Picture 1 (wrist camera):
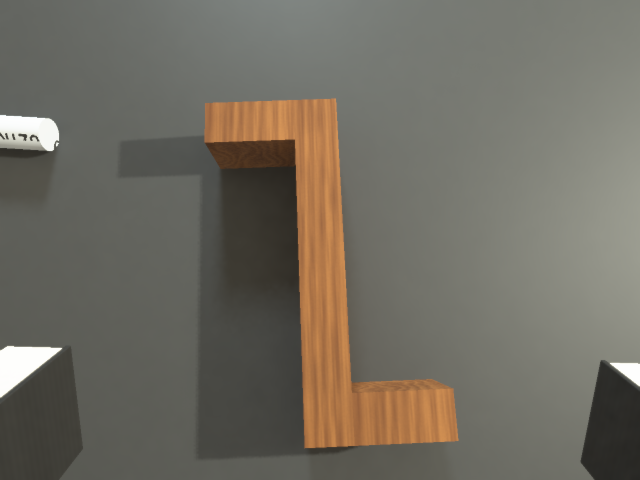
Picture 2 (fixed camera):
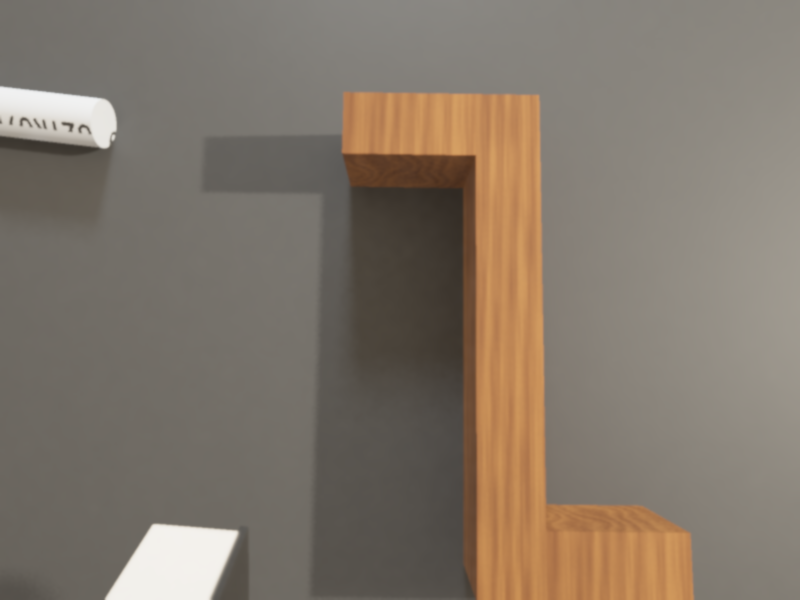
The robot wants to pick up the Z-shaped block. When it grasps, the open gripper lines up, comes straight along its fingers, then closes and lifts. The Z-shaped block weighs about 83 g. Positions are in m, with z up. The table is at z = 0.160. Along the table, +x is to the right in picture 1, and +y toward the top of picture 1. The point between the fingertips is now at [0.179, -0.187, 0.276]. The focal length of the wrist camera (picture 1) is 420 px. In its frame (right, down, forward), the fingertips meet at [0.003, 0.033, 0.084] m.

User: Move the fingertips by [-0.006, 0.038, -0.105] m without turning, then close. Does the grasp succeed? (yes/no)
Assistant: yes
